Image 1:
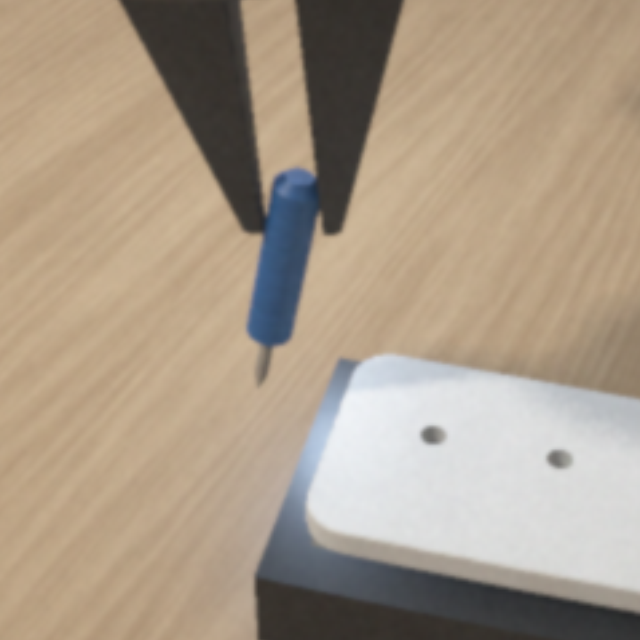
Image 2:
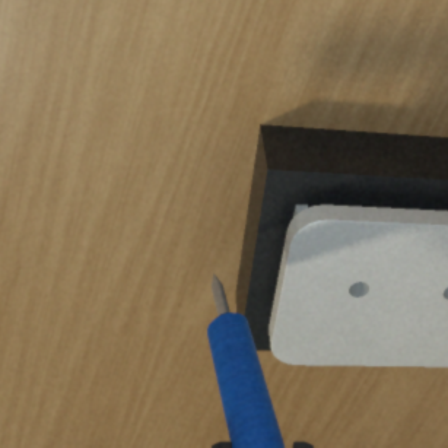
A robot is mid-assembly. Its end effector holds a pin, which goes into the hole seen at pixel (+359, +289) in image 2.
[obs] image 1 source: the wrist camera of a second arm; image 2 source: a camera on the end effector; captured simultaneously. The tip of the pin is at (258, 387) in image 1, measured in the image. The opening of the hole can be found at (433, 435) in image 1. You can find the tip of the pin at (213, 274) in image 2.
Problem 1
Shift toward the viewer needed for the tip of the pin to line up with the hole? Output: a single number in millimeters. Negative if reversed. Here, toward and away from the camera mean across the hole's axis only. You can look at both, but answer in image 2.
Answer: -13.7
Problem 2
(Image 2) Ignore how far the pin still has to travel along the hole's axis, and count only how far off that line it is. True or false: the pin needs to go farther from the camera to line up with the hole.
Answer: True
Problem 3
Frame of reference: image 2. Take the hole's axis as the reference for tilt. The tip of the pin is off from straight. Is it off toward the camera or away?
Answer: toward
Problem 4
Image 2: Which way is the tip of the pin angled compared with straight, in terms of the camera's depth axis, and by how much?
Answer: Toward the camera, 2°
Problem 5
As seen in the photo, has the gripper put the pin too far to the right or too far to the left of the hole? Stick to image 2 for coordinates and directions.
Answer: It has put it too far to the left.
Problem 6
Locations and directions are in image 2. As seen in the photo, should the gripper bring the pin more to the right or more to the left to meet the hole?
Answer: It should bring it more to the right.
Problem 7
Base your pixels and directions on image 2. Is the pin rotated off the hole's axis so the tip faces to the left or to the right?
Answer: Left
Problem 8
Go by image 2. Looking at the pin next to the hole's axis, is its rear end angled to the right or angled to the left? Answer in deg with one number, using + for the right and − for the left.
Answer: +10
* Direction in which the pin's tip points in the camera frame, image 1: [-0.15, 0.70, 0.70]
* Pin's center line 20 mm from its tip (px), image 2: (231, 342)
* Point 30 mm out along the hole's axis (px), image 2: (392, 398)
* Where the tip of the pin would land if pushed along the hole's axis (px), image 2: (213, 273)
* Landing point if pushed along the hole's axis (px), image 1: (258, 388)
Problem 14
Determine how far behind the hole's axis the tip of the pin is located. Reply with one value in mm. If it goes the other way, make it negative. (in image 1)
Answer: +12.3
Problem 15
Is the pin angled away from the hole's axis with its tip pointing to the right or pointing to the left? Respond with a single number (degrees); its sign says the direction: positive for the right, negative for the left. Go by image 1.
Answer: -10
